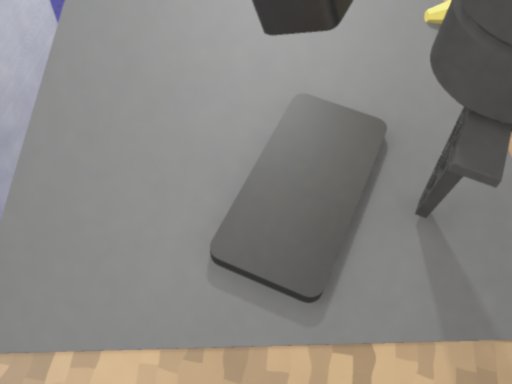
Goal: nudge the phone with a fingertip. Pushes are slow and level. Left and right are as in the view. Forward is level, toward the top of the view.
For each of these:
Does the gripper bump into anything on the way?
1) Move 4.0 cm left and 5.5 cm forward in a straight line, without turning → Yes.
